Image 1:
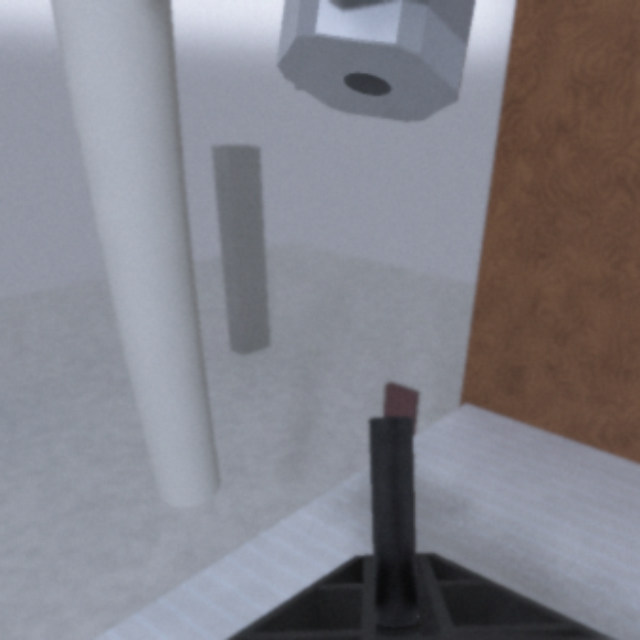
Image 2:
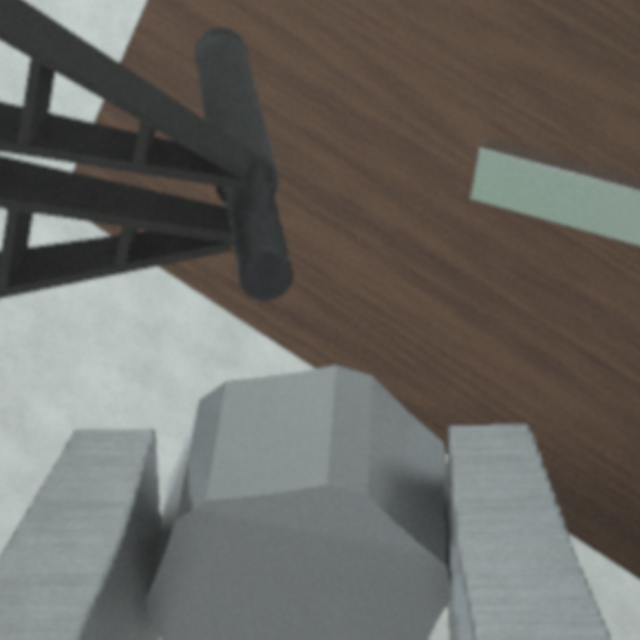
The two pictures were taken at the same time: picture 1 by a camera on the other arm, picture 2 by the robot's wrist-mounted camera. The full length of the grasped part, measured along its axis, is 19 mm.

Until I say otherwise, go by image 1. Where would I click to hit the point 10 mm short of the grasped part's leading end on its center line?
(377, 20)

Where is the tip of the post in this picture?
(390, 416)

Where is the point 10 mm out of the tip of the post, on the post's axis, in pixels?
(389, 361)

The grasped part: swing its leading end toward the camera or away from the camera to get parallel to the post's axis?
toward

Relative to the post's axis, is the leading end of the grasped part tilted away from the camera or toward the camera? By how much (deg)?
7.5 degrees away

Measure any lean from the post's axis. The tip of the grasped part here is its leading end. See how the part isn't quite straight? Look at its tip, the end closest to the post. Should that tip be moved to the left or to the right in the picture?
Right

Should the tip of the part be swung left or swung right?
It should be swung right.

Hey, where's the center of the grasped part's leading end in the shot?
(367, 84)

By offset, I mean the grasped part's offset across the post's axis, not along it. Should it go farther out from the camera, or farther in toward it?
Farther out from the camera, 0.6 mm.

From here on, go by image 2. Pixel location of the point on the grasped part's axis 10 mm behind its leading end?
(303, 535)

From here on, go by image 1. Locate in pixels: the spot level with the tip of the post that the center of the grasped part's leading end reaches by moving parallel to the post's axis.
(377, 416)

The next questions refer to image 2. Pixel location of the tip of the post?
(266, 278)

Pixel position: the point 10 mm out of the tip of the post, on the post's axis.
(272, 307)

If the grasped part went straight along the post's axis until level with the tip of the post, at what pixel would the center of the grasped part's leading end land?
(265, 263)

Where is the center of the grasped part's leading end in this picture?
(308, 473)
